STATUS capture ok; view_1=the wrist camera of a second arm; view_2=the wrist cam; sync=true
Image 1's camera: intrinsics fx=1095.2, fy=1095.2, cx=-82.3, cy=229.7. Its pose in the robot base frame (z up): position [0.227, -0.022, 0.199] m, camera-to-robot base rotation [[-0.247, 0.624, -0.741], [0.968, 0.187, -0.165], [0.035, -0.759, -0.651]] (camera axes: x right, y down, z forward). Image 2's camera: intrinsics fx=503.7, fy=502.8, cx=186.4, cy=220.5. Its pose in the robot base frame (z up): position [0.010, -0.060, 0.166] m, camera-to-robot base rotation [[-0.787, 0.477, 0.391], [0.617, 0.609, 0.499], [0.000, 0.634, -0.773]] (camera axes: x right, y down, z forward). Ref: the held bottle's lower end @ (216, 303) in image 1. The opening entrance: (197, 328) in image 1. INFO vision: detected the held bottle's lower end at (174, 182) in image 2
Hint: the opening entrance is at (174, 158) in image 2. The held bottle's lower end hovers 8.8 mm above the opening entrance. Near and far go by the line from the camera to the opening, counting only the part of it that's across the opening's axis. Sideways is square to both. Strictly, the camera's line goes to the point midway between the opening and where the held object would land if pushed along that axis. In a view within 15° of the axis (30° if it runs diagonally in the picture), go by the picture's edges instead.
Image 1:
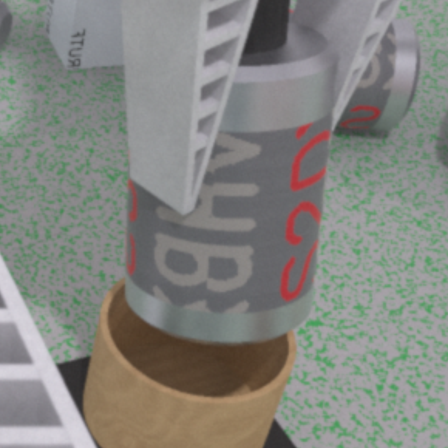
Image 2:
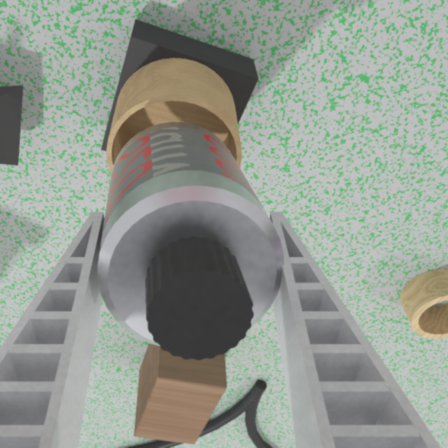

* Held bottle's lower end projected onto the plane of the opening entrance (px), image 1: (206, 335)
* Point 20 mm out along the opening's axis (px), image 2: (172, 199)
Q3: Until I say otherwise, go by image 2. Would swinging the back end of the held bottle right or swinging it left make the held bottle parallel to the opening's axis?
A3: Left
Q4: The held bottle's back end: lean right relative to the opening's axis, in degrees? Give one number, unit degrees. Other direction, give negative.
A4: +4.3
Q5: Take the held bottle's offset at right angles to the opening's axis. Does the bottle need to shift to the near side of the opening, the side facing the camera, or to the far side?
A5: near
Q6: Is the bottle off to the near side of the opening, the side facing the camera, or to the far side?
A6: far
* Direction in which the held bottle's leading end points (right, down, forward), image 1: [0.06, 0.90, 0.43]
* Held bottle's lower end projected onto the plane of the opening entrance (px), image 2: (175, 165)
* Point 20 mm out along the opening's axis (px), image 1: (218, 255)
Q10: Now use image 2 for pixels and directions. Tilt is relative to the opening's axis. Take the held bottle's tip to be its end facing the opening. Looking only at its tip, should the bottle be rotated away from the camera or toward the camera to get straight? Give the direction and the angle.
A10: Toward the camera, 15.5°
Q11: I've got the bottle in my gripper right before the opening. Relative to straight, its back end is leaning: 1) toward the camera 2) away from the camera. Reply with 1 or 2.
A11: 1
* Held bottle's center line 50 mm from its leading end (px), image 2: (191, 271)
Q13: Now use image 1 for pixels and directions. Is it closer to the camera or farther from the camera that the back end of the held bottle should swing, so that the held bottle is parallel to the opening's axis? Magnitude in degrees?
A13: Closer, 12.2°
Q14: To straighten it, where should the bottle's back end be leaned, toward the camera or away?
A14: It should be leaned toward the camera.
